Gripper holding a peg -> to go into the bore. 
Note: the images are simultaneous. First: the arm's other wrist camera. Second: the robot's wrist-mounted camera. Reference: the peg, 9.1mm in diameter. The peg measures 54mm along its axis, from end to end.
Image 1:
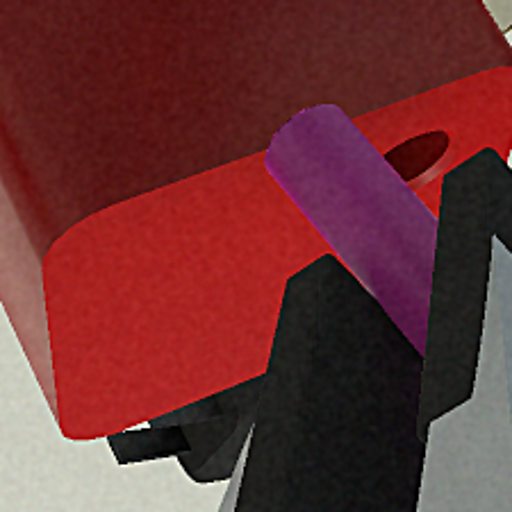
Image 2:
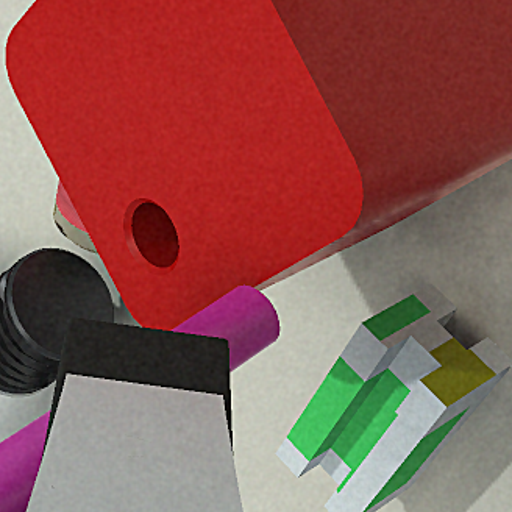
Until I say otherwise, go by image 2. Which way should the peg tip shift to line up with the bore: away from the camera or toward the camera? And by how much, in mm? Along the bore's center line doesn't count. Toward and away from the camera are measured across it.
Away, 16.7 mm
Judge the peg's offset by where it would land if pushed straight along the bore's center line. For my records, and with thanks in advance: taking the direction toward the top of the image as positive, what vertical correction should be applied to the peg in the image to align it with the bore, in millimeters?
+16.3 mm
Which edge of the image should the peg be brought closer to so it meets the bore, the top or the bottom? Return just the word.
top
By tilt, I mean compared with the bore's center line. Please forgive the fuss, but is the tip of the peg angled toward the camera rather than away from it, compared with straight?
Yes
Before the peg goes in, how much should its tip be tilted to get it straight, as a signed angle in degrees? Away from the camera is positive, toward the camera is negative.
+8°
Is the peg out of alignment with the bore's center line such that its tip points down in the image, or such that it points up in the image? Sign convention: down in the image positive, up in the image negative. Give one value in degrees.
-7
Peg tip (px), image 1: (302, 137)
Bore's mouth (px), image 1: (410, 165)
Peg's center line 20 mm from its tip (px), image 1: (427, 283)
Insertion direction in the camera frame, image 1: [-0.46, -0.81, 0.37]
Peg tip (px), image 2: (257, 313)
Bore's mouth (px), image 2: (150, 237)
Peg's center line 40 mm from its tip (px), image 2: (32, 466)
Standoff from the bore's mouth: 2.0 mm
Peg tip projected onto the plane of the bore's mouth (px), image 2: (267, 308)
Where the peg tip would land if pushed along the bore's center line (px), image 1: (292, 121)
